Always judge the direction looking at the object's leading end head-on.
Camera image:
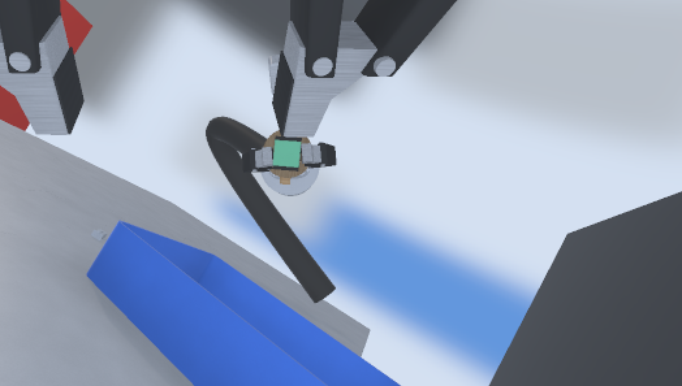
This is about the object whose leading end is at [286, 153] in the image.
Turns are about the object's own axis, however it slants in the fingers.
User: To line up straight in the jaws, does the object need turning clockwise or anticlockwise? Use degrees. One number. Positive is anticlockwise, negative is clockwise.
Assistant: 10
